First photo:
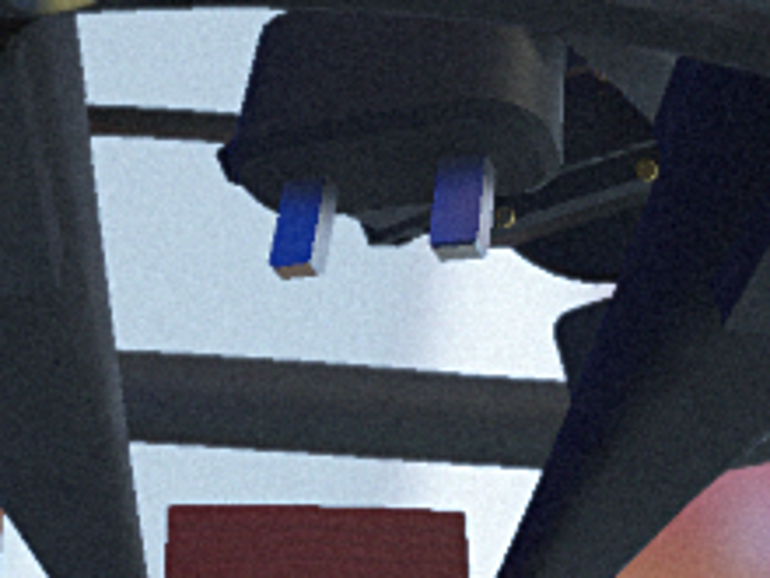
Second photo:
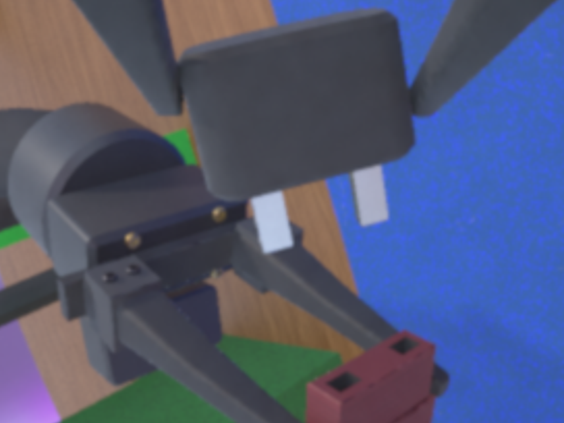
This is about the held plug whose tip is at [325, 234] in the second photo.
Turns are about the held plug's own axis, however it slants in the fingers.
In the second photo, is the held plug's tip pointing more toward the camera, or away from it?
Away
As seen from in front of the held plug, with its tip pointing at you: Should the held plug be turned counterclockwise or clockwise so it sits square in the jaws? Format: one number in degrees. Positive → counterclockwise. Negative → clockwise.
9
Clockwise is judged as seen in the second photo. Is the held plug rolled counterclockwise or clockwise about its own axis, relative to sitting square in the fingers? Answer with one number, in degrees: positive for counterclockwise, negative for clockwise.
9
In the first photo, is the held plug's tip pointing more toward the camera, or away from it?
Toward
